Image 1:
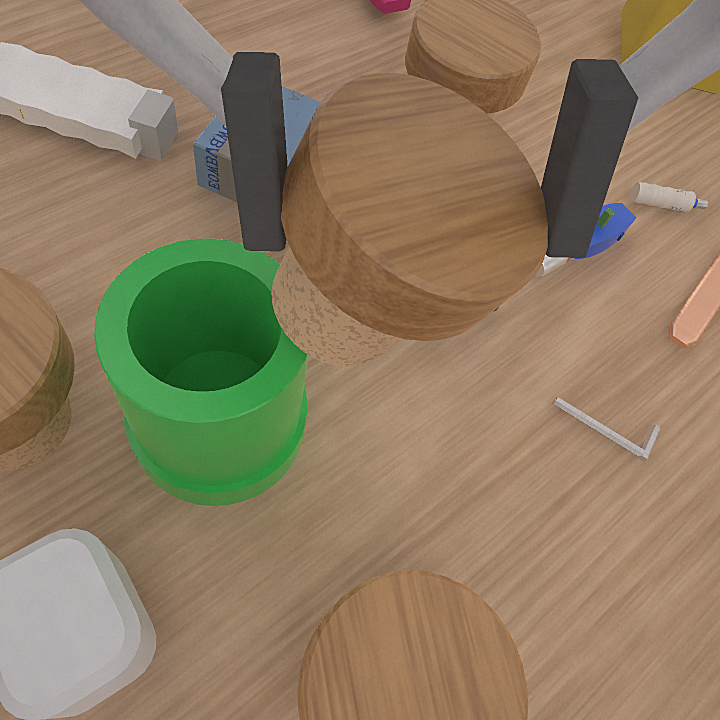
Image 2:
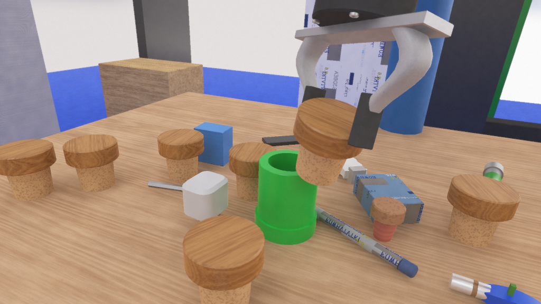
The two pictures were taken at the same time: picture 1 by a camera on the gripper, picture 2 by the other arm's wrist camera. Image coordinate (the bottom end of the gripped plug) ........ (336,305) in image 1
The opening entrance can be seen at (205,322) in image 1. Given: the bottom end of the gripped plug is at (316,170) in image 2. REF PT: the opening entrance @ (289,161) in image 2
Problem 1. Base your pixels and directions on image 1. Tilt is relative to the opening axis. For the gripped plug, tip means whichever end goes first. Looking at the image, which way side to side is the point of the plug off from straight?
Left
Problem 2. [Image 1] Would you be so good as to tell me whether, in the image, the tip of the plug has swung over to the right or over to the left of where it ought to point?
It has swung 16° over to the left.
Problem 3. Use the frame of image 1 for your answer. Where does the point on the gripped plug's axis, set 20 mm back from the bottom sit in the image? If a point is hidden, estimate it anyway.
(374,257)
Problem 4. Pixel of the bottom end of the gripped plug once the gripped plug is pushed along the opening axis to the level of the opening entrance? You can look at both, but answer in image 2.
(316,176)
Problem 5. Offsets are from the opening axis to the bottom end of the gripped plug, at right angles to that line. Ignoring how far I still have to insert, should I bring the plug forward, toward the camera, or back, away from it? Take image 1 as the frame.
I should bring it forward.
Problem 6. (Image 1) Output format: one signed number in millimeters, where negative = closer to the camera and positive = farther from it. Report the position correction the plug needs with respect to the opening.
-3.5
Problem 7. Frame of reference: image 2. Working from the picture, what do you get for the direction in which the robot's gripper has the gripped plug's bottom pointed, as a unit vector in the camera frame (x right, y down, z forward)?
[-0.15, 0.78, 0.61]
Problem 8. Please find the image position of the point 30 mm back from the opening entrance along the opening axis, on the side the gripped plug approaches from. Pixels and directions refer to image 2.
(292,124)
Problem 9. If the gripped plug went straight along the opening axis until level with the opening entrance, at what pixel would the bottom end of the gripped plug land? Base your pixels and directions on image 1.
(334,315)
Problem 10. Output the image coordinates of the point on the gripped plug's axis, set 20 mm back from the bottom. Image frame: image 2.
(324,148)
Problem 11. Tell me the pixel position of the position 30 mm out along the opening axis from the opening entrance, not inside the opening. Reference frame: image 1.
(194,239)
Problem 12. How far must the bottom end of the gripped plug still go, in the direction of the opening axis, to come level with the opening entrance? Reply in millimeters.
4.4 mm
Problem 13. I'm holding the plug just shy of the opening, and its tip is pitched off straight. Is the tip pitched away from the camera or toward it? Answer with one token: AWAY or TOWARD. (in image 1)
AWAY
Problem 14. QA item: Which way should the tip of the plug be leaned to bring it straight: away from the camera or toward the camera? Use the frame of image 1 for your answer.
The tip should be leaned 2° toward the camera.
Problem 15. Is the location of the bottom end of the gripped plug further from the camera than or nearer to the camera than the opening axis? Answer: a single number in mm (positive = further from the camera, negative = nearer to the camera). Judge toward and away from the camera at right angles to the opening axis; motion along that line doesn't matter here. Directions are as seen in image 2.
-20.3
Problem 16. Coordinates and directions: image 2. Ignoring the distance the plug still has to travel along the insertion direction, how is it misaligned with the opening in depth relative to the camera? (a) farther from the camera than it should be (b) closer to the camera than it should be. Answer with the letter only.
b
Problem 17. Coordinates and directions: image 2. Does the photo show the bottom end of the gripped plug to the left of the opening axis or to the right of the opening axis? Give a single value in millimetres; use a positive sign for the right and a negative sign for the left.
20.4
